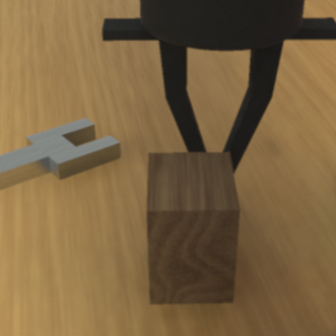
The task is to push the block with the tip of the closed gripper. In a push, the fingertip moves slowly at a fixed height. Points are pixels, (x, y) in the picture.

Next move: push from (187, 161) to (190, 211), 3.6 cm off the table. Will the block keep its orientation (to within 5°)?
Yes.
